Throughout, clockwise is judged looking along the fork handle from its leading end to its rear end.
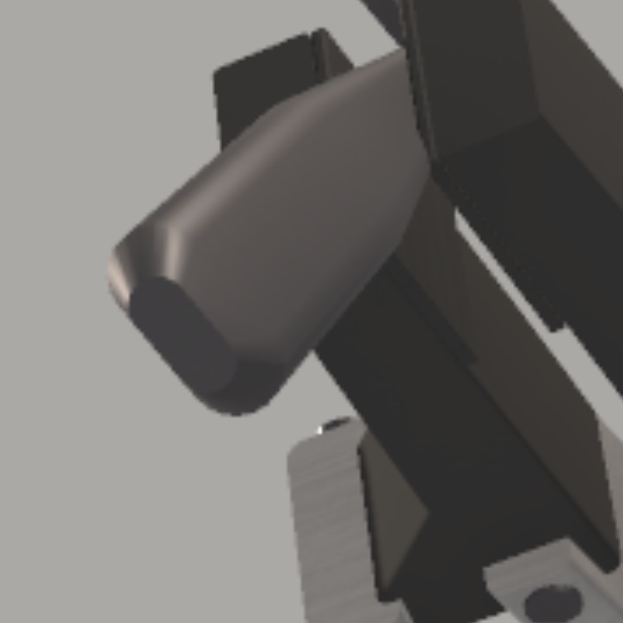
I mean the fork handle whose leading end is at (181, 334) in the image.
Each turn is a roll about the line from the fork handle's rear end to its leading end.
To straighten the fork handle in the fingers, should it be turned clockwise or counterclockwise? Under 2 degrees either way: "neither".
clockwise

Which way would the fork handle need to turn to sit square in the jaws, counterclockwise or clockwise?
clockwise
